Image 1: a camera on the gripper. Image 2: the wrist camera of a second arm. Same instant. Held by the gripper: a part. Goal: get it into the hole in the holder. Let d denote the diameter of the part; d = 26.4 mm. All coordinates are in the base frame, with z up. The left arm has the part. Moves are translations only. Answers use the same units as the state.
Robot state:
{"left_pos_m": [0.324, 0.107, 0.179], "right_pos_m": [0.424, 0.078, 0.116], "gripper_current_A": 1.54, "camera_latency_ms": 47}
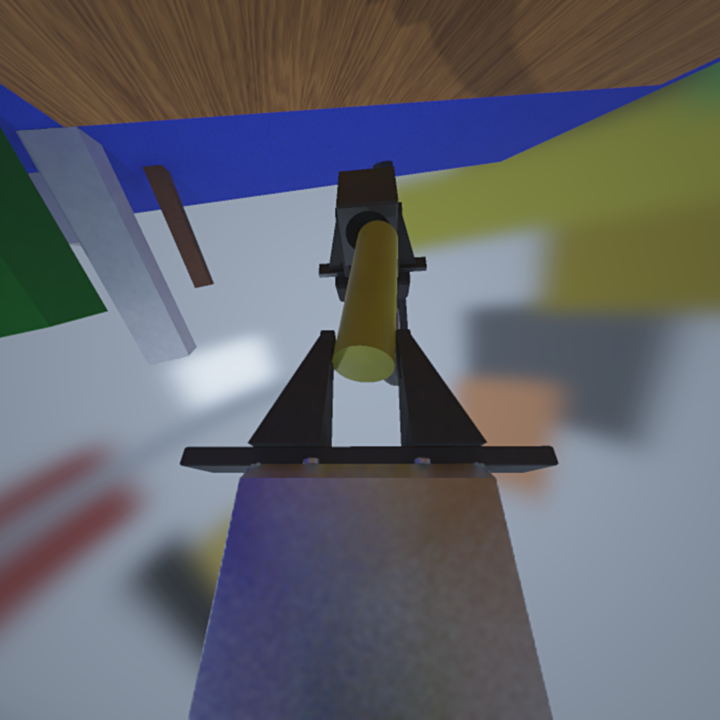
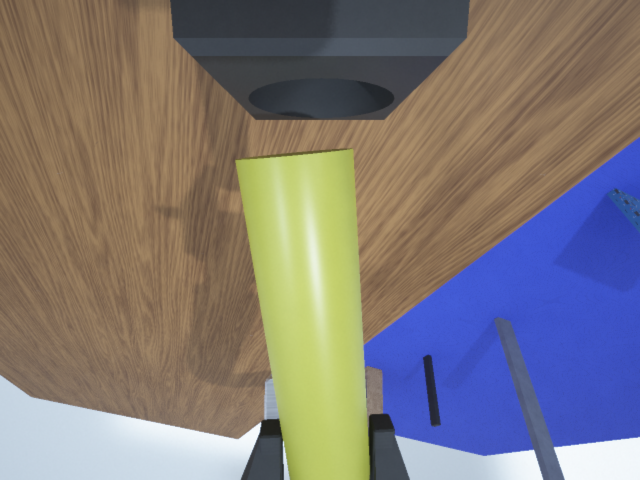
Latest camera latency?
47 ms
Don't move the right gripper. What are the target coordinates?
[0.424, 0.078, 0.116]
